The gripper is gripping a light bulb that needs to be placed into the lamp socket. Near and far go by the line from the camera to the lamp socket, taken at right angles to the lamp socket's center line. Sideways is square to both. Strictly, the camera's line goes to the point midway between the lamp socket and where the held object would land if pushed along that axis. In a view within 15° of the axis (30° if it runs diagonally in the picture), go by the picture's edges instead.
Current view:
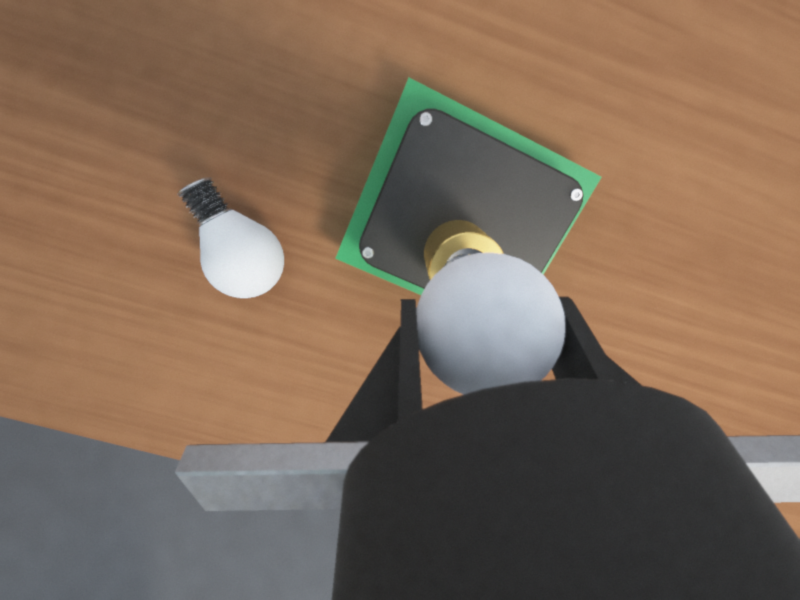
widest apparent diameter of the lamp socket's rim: 48 px
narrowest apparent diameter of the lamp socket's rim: 44 px
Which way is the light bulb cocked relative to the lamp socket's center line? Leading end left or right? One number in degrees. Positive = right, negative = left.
1
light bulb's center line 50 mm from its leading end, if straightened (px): (498, 339)
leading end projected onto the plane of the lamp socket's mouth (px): (460, 269)
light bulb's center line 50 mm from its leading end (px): (496, 346)
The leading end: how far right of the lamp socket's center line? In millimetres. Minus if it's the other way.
-2.1
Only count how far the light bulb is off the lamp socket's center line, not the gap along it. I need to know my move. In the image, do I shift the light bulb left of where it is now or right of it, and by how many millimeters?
Right of it, 2.1 mm
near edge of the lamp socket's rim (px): (456, 251)
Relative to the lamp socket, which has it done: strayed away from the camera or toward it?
toward
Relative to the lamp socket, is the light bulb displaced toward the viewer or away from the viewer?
Toward the viewer
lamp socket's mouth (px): (467, 271)
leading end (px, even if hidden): (463, 276)
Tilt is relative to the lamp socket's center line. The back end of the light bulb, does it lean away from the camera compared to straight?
Yes
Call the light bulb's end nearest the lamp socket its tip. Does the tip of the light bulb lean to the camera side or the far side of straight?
It leans to the camera side, by 2°.
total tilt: 2°
